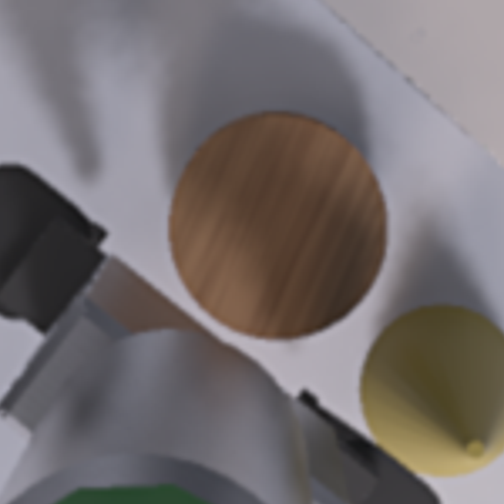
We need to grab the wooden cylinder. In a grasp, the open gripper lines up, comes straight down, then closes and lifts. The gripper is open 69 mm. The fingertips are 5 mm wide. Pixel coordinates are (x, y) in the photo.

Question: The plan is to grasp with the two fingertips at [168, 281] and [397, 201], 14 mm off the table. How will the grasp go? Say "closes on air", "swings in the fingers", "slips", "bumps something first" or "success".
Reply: success
